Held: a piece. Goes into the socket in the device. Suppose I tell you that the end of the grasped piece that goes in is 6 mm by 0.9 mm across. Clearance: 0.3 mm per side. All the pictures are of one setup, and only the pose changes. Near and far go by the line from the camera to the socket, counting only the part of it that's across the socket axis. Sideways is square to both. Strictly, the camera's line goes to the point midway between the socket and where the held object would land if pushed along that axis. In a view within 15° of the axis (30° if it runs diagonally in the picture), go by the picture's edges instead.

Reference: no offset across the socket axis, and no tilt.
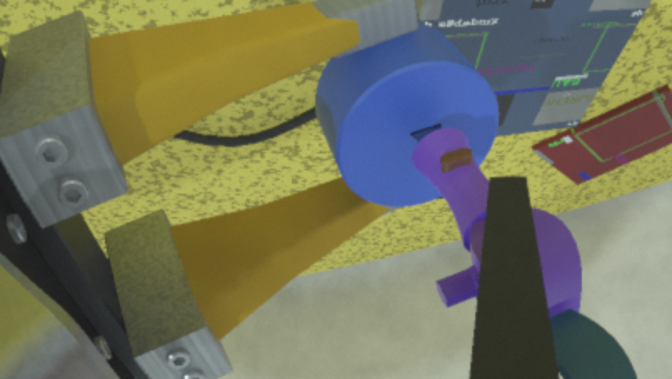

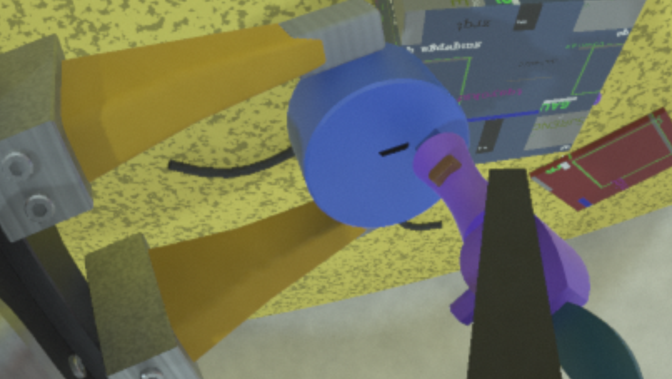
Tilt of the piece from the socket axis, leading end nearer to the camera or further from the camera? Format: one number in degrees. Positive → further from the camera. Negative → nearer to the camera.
0

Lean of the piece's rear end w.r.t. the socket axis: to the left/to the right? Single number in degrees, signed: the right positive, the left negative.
0
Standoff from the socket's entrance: 0.2 mm

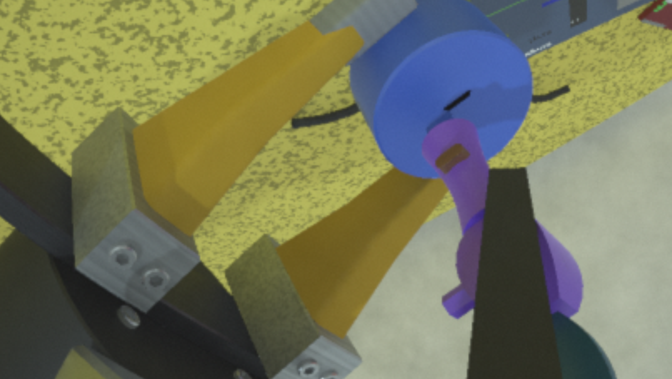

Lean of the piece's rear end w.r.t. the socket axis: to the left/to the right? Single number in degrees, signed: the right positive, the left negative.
-4
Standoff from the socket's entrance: 1.2 mm

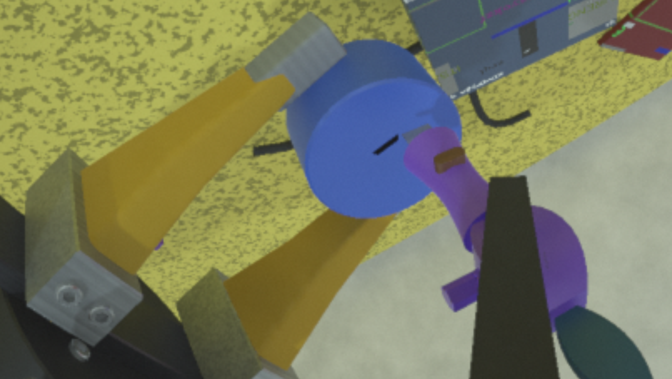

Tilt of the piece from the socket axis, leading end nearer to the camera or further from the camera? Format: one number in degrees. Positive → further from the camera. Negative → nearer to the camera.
-3

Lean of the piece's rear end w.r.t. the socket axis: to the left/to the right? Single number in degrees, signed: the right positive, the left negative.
+2
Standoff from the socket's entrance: 5.6 mm
